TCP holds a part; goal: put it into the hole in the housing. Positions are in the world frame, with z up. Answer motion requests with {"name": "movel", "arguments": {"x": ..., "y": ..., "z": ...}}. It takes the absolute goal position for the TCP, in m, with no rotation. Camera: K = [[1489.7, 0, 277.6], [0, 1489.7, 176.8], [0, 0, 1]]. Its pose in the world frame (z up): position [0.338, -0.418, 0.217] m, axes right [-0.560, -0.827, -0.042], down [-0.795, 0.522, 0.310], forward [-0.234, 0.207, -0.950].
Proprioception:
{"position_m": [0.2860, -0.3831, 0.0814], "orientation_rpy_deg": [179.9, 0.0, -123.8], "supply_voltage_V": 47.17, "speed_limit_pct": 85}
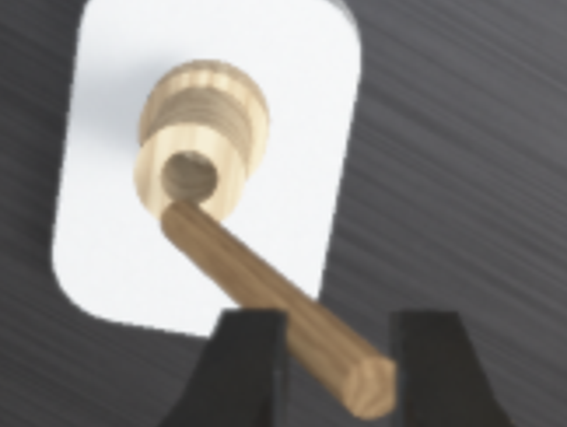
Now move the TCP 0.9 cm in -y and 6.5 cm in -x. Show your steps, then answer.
Now at [0.2860, -0.3831, 0.0814]
Move by [-0.0650, -0.0090, 0.0000]
x: 0.2860 - 0.0650 = 0.2210
y: -0.3831 - 0.0090 = -0.3921
z: 0.0814 + 0.0000 = 0.0814
=> {"name": "movel", "arguments": {"x": 0.2210, "y": -0.3921, "z": 0.0814}}
